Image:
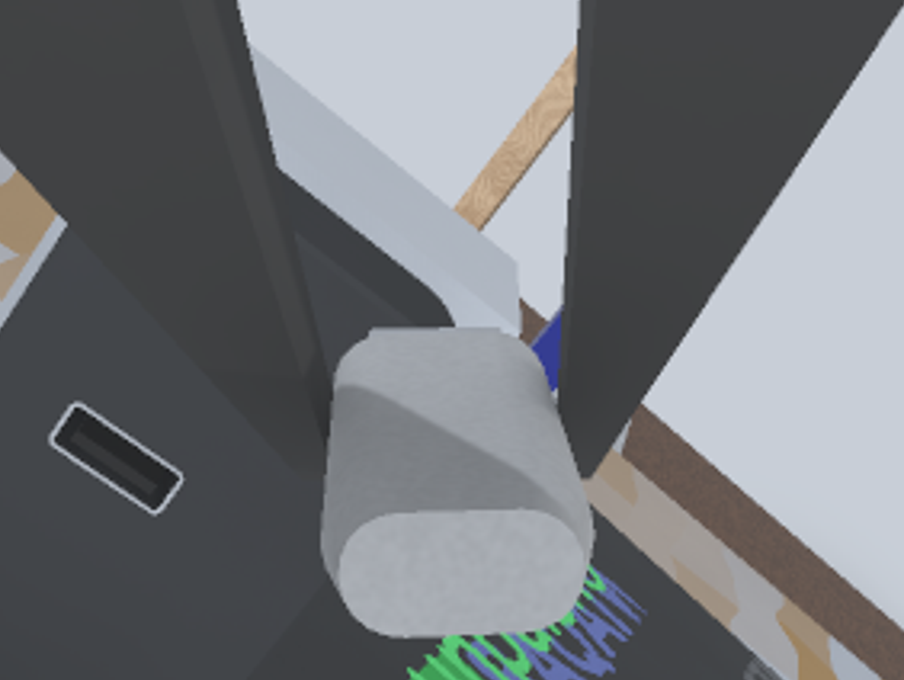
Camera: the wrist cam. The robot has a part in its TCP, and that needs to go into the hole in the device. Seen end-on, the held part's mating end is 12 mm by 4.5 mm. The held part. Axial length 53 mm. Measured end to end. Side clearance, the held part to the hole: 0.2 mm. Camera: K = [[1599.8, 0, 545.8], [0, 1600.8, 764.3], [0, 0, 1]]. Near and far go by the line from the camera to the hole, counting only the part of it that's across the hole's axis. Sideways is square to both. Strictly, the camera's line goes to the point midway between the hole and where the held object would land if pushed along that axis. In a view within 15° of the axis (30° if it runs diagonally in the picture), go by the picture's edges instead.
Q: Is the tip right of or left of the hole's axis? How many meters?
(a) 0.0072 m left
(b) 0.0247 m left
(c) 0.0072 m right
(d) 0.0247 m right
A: d
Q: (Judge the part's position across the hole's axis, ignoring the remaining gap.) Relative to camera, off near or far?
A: Near
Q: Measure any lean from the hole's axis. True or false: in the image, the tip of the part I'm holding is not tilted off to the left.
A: False
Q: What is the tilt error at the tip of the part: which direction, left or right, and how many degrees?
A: Left, 2.5°
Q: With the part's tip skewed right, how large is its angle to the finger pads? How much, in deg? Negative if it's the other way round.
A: -3.8
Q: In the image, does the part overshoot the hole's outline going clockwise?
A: No.
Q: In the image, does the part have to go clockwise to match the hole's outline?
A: Yes.
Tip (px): (435, 352)
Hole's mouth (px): (117, 459)
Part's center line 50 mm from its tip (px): (460, 554)
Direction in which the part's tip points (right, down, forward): [-0.09, -0.49, 0.87]
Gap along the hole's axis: 0.0136 m
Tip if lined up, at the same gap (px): (88, 508)
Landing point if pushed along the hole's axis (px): (439, 312)
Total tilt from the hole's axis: 3.8 degrees
